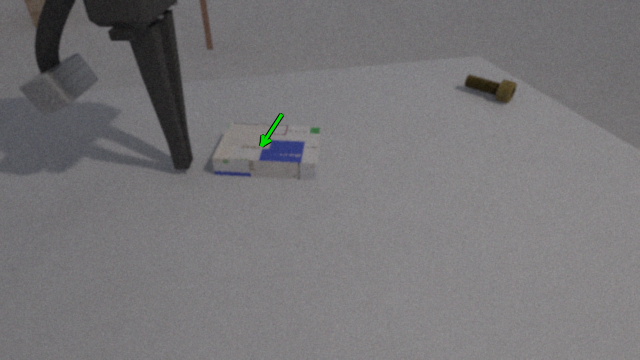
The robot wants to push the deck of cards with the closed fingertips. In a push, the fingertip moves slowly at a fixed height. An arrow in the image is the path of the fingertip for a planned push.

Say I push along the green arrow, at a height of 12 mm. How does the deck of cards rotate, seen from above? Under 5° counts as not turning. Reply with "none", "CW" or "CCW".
CCW
